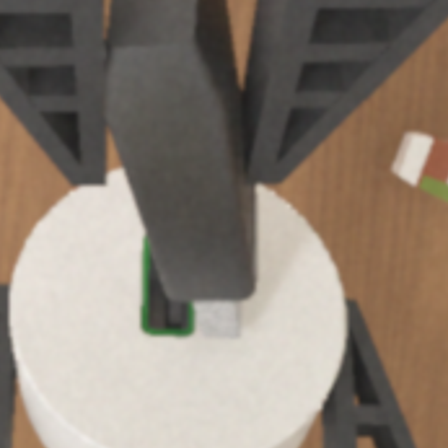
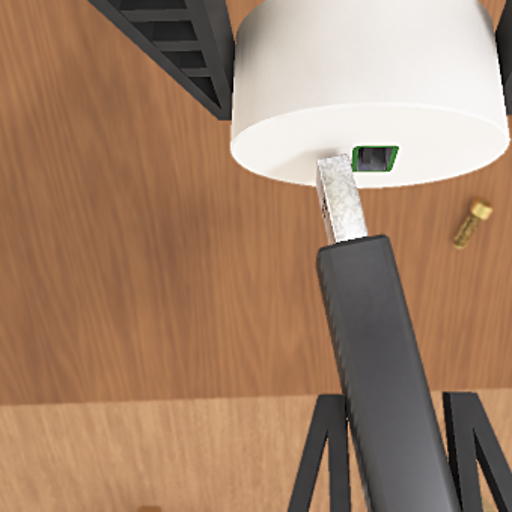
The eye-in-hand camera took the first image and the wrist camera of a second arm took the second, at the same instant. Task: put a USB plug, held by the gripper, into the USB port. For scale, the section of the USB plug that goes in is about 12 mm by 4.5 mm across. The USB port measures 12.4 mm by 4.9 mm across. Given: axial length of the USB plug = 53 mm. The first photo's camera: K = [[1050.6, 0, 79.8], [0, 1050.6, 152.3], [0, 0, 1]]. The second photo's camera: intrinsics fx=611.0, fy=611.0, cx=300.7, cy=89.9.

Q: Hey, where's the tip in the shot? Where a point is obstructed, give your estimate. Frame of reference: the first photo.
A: (223, 292)
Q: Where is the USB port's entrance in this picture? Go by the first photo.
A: (168, 283)
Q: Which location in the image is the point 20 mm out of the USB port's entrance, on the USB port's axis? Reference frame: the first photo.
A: (179, 200)
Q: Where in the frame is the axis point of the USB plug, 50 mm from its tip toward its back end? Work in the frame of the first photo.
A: (159, 25)
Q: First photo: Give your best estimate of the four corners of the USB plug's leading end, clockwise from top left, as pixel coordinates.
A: (206, 248), (243, 247), (241, 339), (202, 339)
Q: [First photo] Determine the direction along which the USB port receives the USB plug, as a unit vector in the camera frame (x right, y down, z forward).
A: [0.01, 0.55, 0.84]
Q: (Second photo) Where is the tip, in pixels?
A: (330, 167)
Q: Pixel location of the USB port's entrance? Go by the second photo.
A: (373, 159)
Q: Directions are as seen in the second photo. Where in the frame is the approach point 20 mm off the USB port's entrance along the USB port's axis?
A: (380, 297)
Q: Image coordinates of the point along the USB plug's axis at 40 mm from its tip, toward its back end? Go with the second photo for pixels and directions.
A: (402, 474)
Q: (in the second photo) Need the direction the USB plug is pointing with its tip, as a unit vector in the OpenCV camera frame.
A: [-0.20, -0.90, 0.39]
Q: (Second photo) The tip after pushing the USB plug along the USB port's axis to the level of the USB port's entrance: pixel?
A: (330, 156)
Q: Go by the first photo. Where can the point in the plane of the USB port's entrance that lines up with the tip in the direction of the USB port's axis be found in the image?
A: (222, 298)
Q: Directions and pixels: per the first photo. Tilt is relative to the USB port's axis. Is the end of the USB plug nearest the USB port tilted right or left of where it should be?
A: right
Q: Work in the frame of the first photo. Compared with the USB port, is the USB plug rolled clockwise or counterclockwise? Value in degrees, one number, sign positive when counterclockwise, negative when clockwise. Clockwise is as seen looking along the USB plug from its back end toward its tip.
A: -3
